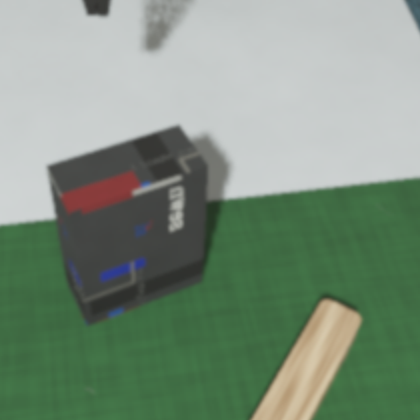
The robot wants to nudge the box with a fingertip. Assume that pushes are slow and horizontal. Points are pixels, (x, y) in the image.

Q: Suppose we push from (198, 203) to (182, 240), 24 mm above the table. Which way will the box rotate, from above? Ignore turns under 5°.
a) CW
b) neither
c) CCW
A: a
